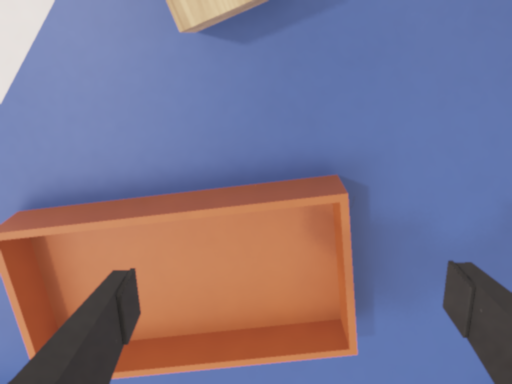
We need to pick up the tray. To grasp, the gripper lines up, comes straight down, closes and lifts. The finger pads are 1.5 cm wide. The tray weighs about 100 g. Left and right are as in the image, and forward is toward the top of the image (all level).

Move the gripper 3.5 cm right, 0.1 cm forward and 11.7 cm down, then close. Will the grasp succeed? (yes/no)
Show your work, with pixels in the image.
Open fingertips: (260, 170) and (426, 166)
Their height above the table: 1.0 cm
Way in: clear.
The fingers overlap it by 2.2 cm from their tips.
They only catch its edge, so the first finger pushes it aside.
Answer: no

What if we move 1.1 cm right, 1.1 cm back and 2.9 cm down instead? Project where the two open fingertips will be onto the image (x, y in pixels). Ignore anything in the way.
(191, 274) and (438, 268)

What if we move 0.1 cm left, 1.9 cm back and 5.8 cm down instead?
(172, 255) and (381, 250)

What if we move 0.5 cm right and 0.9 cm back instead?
(159, 318) and (458, 312)

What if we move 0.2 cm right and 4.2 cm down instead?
(172, 229) and (406, 224)
